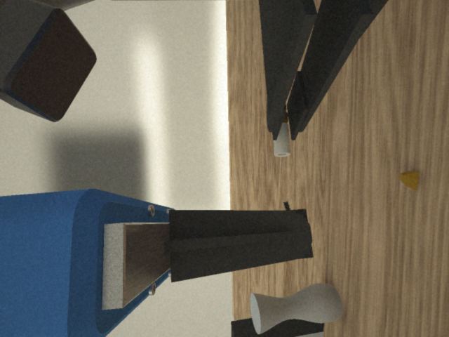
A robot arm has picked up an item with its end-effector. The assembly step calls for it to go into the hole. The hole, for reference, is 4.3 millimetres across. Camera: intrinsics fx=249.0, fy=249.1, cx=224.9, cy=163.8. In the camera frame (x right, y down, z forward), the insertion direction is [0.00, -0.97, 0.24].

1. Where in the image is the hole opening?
(282, 154)
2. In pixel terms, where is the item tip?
(285, 201)
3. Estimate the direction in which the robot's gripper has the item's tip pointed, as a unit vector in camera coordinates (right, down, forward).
[-0.27, -0.95, 0.19]
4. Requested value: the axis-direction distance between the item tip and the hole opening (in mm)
23.1
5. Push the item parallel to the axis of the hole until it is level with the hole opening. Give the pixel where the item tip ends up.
(282, 156)
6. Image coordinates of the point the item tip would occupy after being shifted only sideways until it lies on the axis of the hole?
(285, 200)
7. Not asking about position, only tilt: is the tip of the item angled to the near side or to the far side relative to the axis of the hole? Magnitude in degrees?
Unclear from this view: probably between 22° to the near side and 19° to the far side. A closer look or another angle would help.
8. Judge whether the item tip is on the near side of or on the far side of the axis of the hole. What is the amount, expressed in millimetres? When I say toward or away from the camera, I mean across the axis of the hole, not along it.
3.8 mm to the far side
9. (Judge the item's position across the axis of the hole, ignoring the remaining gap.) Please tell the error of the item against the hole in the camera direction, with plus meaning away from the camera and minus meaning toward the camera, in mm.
+3.8 mm
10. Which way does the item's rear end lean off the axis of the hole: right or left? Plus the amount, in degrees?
Can't tell exactly from this view: probably between 0° and 30° right. A closer look or another angle would help.
